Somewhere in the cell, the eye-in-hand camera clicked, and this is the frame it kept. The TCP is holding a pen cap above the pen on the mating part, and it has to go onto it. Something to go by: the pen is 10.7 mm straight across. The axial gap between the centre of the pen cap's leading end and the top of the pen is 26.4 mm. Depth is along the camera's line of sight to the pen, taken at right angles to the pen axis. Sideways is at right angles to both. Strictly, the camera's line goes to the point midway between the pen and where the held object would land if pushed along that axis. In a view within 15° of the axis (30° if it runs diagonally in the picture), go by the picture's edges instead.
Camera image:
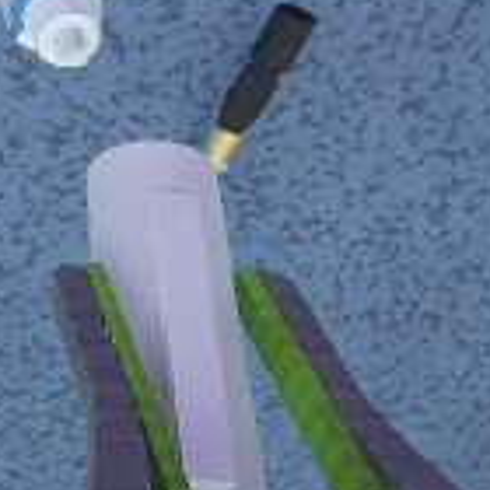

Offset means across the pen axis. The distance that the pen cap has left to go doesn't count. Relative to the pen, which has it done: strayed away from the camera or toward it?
away
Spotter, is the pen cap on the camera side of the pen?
No
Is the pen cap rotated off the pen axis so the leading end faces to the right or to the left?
Right
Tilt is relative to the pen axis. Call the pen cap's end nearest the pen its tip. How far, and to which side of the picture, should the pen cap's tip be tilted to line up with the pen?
17° to the left
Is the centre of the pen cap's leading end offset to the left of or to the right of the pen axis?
Right
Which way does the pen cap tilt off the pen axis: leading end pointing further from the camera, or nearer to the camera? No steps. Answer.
Nearer
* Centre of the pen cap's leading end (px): (150, 174)
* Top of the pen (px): (77, 58)
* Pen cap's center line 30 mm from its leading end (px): (174, 404)
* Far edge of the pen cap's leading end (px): (169, 204)
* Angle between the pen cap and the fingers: 21°
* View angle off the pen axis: 36°
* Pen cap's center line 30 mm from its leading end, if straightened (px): (243, 357)
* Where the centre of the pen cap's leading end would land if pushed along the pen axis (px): (94, 64)
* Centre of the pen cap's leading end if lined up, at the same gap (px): (130, 167)
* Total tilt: 21°
